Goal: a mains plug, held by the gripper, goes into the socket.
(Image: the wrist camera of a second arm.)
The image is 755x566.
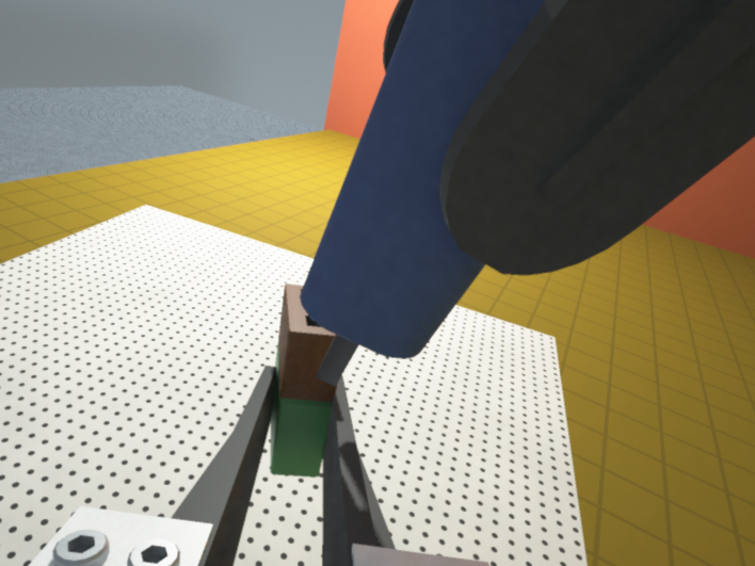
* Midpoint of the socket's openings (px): [311, 306]
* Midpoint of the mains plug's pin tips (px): [342, 338]
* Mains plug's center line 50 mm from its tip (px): [493, 53]
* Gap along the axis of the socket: 4.6 mm
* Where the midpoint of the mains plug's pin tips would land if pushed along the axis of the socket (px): [338, 358]
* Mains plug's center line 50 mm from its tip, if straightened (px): [401, 34]
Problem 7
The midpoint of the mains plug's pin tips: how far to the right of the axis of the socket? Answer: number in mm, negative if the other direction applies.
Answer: 8.3
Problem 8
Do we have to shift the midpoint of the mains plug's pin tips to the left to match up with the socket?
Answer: Yes
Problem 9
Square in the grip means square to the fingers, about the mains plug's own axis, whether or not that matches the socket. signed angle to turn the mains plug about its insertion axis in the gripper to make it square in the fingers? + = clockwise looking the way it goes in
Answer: -17°
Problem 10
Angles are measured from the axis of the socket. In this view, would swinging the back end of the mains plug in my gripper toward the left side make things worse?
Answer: No
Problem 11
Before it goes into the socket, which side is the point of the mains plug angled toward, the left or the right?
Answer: It's angled toward the left.
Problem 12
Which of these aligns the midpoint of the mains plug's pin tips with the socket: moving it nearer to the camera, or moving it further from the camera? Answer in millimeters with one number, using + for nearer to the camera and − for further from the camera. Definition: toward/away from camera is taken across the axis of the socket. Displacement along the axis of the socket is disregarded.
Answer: -30.2
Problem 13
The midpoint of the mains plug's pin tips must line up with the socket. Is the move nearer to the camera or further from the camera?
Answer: Further
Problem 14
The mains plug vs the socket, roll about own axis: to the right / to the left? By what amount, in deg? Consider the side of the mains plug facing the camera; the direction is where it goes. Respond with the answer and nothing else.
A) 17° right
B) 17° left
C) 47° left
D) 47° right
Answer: B
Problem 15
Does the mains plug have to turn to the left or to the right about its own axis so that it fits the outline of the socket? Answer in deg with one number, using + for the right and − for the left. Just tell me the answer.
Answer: 17
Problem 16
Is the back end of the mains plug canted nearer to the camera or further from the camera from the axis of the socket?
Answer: Nearer
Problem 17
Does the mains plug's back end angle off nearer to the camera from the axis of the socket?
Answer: Yes
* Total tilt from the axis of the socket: 21°
